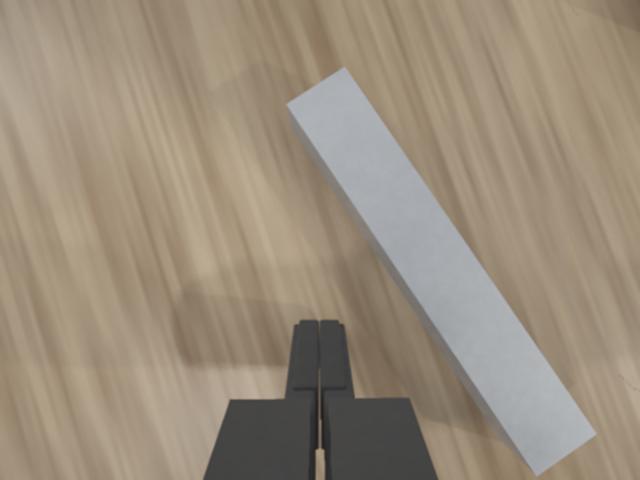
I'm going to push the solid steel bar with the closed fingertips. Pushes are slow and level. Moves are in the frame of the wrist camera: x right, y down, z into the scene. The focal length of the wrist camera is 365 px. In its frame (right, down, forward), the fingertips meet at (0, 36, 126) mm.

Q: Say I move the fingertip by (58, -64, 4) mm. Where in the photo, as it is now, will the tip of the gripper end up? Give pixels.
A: (481, 162)

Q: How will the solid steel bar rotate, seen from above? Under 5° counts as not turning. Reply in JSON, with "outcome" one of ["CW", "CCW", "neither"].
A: {"outcome": "CW"}
